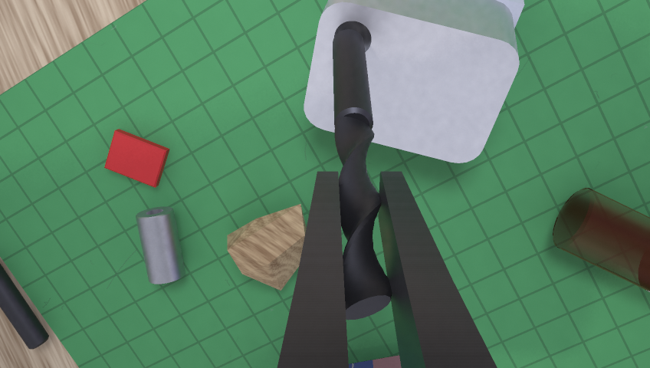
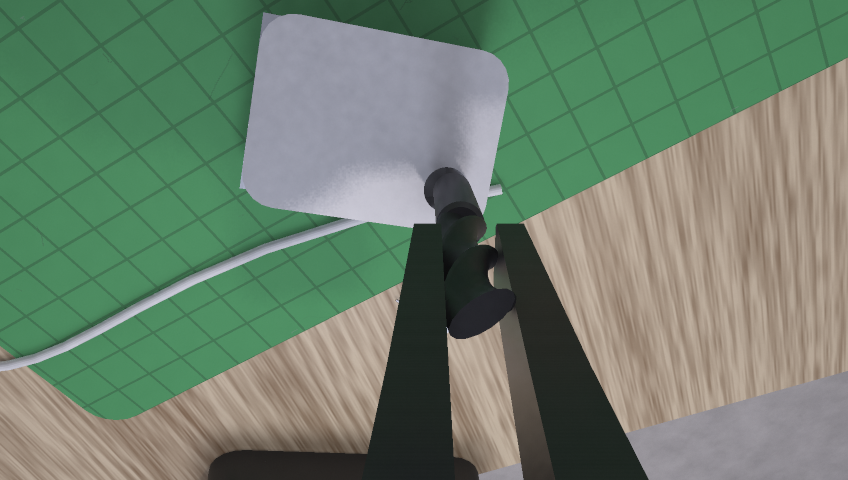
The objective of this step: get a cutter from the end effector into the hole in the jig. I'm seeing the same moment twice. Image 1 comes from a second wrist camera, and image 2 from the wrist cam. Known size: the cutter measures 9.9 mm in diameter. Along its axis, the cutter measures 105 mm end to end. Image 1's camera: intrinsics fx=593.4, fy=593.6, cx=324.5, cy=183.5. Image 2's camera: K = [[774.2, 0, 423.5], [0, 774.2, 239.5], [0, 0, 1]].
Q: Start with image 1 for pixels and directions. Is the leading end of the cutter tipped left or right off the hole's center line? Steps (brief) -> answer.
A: Leading end at (348, 42)
50 mm back along its center line: (354, 131)
If it were straight, that would be at (318, 129)
The difference has a component of 34.6 px right
At about 4.0 px/mm, that's 34.6 / 4.0 = 8.6 mm
Its rear end leans asin(8.6 / 50) = 10° that way, so its leading end points left
Answer: Left
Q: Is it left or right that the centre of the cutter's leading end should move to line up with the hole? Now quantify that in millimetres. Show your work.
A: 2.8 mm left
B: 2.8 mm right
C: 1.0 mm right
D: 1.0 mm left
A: Leading end at (348, 42), hole at (352, 38)
Gap along the axis ≈ 2.9 mm
Pushed straight in, it lands at (349, 38)
Its miss has a component of 3.1 px left
Scale that way ≈ 3.14 px/mm
Offset = 3.1 / 3.14 = 1.0 mm
Answer: C
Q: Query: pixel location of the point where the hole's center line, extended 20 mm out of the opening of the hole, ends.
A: (342, 68)
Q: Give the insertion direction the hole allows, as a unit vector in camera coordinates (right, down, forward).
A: [0.18, -0.62, 0.76]
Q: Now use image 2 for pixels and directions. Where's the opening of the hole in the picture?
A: (446, 189)
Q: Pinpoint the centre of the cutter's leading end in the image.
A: (452, 191)
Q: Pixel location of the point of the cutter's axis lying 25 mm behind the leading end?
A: (456, 207)
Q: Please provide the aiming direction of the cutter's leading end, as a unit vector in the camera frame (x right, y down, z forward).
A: [0.00, -0.21, 0.98]
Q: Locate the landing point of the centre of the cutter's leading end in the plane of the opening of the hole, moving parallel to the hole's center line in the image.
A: (449, 189)
